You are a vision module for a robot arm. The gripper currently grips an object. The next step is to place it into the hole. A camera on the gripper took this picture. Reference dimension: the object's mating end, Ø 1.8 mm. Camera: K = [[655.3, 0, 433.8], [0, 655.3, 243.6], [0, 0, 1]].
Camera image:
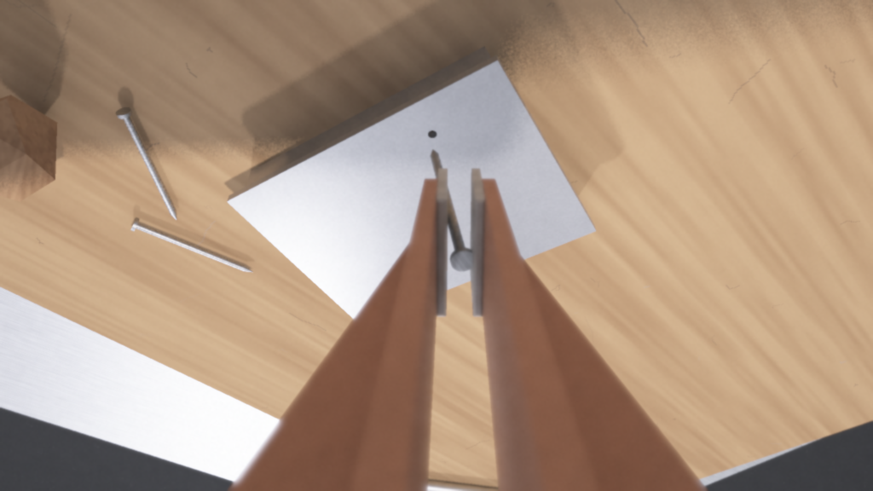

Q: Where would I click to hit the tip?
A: [432, 149]
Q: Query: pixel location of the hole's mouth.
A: [432, 134]
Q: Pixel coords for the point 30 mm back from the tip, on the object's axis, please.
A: [454, 227]
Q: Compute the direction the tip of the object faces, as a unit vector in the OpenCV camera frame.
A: [-0.12, -0.57, 0.82]
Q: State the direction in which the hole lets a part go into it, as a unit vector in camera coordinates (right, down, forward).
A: [-0.01, -0.70, 0.71]
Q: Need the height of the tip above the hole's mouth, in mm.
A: 28.7 mm
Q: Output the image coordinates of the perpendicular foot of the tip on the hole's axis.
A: [433, 207]
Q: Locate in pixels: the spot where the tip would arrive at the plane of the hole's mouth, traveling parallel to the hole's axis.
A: [432, 78]
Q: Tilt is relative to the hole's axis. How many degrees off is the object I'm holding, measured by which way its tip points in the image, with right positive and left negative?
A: -6.6°
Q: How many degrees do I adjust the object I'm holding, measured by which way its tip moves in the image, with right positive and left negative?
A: 6.6°
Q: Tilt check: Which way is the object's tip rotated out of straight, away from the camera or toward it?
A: The tip is rotated 9.8° away from the camera.
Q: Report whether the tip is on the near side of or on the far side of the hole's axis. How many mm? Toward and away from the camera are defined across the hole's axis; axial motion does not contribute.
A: near side, 16.3 mm
